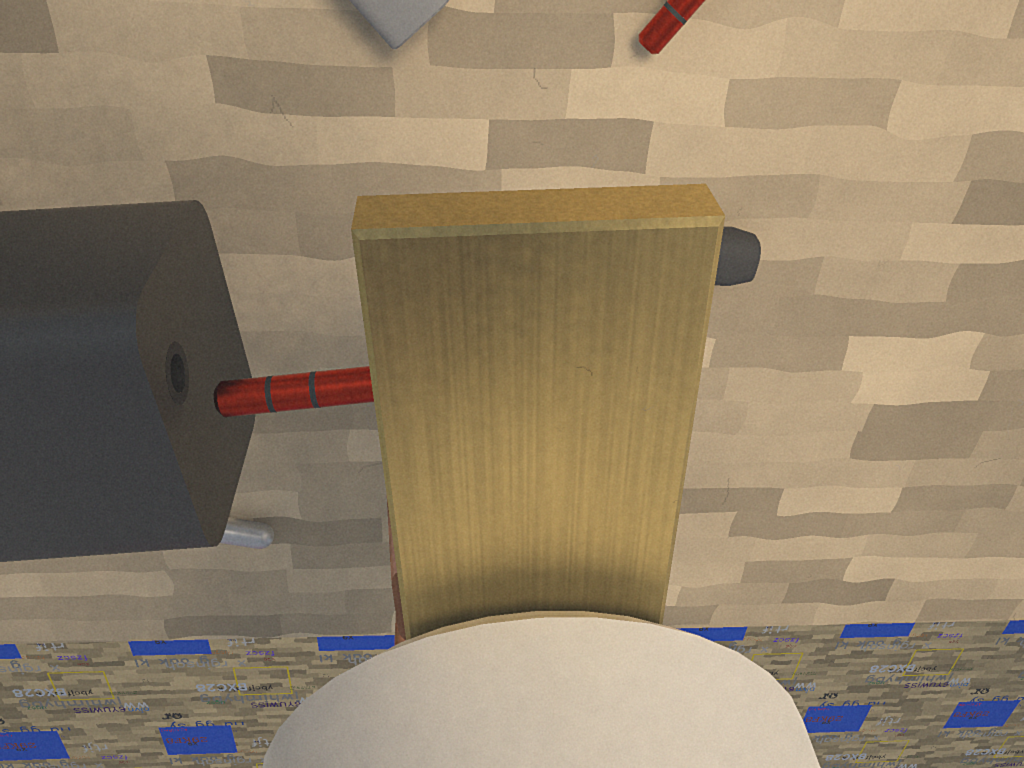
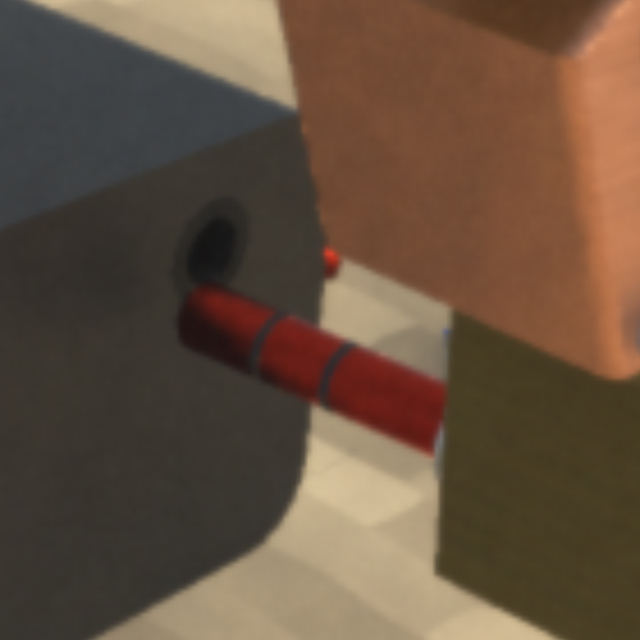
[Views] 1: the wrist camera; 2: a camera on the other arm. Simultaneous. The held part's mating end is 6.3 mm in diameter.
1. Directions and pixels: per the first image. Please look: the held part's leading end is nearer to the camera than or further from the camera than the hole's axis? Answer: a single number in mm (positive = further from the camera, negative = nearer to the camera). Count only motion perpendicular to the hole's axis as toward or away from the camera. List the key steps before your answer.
The first image: tip at (218, 399), hole at (177, 373)
The second image: tip at (192, 311), hole at (211, 251)
Let g be the gap along the axis, d the offset away from the first image's camera, and s the offset downward in the first image
s ≈ 4.9 mm
In the first image it looks 6.2 mm out along the axis: 0.94 g + 0.33 d - 0.01 s = 6.2
In the second image it looks 5.5 mm across the axis (down is positive): 1.0 d - 0.06 s = 5.5
Solving: g = 4.6 mm, d = 5.8 mm
=> 5.8
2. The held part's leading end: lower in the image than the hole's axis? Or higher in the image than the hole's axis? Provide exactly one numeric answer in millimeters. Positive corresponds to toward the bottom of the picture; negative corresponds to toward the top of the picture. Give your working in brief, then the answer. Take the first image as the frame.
Tip at (218, 399), hole at (177, 373)
Gap along the axis ≈ 4.5 mm
Pushed straight in, it lands at (191, 401)
Its miss has a component of 29.0 px toward the bottom of the picture
Scale that way ≈ 5.91 px/mm
Offset = 29.0 / 5.91 = 4.9 mm
=> 4.9
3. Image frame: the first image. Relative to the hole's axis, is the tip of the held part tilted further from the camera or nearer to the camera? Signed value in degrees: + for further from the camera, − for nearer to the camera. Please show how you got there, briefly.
If it were straight, the held part would be seen about 73° from end-on
It's seen about 71° from end-on
Its tail end leans 73 - 71 = 2° nearer to the camera, so its tip points further from the camera
=> 2
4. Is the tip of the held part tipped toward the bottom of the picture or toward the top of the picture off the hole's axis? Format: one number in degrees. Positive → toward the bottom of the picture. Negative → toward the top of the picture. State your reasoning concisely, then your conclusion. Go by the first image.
Tip at (218, 399)
20 mm back along its center line: (333, 387)
If it were straight, that would be at (334, 391)
The difference has a component of 4.1 px toward the top of the picture
At about 5.77 px/mm, that's 4.1 / 5.77 = 0.7 mm
Its tail end leans asin(0.7 / 20) = 2° that way, so its tip points toward the bottom of the picture
=> 2
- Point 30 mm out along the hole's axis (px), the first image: (359, 361)
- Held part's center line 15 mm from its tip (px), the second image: (327, 370)
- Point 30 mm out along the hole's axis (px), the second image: (473, 370)
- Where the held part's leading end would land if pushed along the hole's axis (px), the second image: (155, 293)
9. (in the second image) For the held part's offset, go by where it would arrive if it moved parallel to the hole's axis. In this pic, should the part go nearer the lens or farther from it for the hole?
Farther
